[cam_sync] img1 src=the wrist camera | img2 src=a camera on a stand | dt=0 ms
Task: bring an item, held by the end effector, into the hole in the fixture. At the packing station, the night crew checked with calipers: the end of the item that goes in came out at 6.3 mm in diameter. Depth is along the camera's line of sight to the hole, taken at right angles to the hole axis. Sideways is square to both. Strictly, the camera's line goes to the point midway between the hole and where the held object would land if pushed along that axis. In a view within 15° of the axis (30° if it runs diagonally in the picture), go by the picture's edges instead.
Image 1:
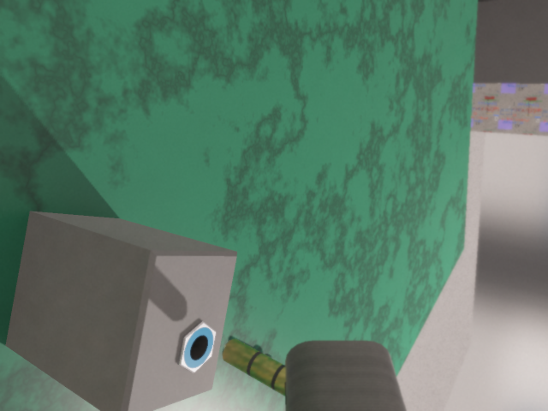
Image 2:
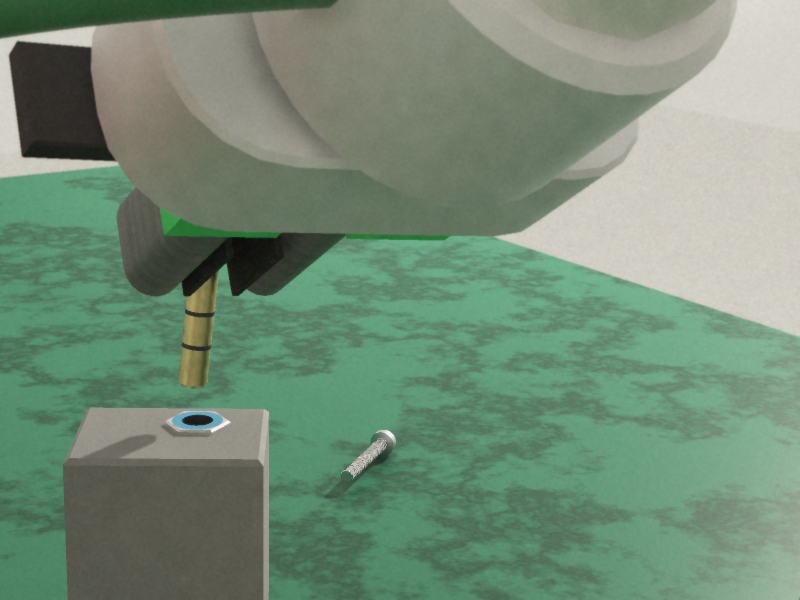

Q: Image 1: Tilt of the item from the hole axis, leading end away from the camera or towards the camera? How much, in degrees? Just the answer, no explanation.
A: Towards, 5 degrees
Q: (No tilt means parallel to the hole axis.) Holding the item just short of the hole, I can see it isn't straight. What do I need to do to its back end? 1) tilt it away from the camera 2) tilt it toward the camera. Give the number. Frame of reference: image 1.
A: 2
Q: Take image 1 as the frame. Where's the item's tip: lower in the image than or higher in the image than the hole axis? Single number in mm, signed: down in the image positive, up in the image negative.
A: -2.8
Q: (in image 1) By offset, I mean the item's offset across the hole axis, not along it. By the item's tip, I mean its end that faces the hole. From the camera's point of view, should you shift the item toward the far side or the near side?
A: The near side
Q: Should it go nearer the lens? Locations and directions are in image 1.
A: Yes
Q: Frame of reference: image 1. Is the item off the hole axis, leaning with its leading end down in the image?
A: No
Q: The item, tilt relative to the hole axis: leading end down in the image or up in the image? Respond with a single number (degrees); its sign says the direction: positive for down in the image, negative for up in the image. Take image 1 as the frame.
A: -4
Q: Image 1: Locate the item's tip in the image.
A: (227, 348)
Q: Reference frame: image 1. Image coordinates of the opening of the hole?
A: (199, 347)
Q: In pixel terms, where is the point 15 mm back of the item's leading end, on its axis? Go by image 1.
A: (273, 374)
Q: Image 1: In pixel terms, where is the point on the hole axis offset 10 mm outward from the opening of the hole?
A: (227, 360)
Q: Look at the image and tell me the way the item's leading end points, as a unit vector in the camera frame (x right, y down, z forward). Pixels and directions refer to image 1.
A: [-0.82, -0.27, 0.51]
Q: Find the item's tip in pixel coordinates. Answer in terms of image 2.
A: (192, 386)
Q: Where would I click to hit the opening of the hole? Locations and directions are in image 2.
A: (197, 420)
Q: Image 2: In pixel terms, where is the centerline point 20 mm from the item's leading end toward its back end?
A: (201, 298)
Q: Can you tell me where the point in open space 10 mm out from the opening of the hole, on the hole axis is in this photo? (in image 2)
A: (197, 377)
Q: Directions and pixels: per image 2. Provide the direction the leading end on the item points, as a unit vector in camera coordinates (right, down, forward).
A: [-0.13, 0.97, 0.22]
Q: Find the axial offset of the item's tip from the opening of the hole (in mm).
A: 6.6 mm
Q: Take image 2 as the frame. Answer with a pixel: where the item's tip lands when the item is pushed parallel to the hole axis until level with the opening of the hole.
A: (192, 414)
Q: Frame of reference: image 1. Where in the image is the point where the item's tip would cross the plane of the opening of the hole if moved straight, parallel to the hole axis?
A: (209, 340)
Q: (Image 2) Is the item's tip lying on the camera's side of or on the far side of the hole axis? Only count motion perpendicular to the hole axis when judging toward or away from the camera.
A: Far side
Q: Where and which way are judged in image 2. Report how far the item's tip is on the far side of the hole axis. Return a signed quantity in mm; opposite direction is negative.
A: 3.8
